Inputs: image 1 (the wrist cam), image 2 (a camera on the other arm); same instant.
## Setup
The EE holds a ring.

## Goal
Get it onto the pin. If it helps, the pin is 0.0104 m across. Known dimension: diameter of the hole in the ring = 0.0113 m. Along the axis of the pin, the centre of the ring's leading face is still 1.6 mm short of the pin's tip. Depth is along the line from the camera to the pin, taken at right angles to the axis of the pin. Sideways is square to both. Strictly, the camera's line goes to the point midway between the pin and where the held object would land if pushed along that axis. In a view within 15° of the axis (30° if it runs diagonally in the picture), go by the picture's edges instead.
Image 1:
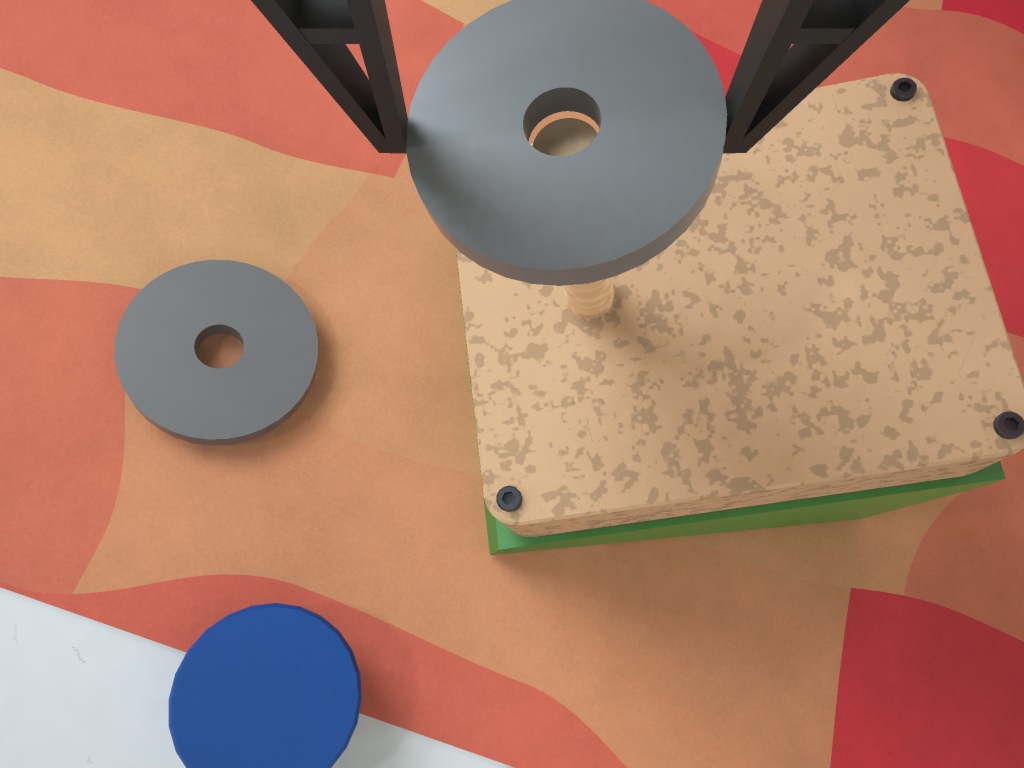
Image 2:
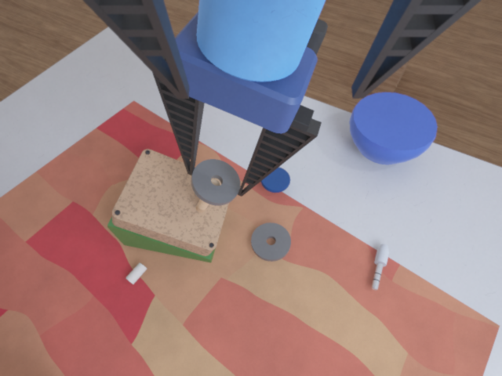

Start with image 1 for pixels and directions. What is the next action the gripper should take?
It's lined up and straight, so guide it straight on.
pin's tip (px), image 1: (566, 147)
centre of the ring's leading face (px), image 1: (565, 143)
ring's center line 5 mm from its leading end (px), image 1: (562, 124)
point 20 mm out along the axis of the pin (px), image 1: (552, 61)
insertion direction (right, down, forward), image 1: [0.15, 0.28, 0.95]
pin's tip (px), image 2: (214, 184)
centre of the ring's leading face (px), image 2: (215, 183)
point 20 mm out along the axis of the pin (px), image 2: (220, 174)
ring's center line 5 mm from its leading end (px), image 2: (216, 180)
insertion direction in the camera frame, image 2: [-0.35, 0.44, 0.83]
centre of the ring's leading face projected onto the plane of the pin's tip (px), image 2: (214, 184)
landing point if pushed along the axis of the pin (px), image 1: (566, 149)
